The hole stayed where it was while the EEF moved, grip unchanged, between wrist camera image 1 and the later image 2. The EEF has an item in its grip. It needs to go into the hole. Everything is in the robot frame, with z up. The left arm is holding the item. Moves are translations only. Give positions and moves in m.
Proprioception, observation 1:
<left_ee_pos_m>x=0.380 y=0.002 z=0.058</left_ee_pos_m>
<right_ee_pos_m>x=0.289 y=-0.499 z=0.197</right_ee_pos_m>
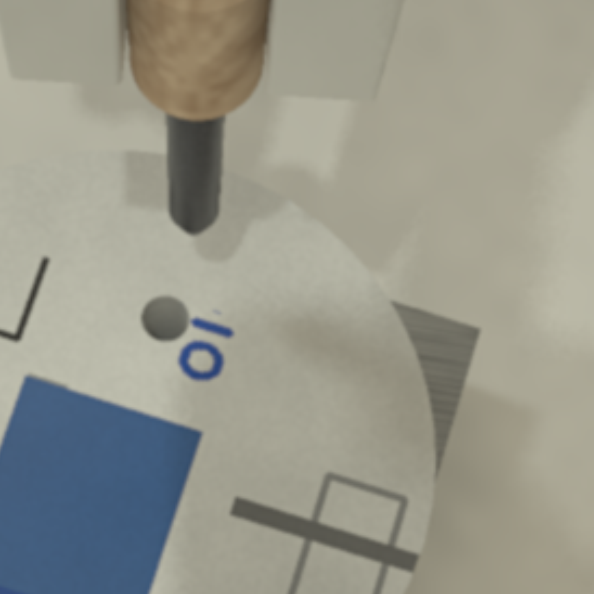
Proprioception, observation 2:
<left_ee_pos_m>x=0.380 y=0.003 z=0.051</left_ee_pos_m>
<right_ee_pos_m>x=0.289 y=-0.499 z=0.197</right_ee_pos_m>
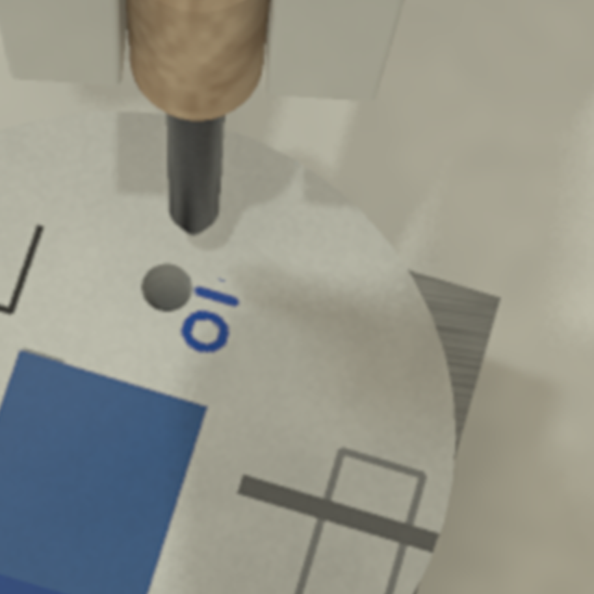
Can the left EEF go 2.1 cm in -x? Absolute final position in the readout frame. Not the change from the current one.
x=0.359 y=0.003 z=0.051
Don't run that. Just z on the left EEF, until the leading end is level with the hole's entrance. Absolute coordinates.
x=0.380 y=0.003 z=0.045
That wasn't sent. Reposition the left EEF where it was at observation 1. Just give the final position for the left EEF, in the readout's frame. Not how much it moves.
x=0.380 y=0.002 z=0.058
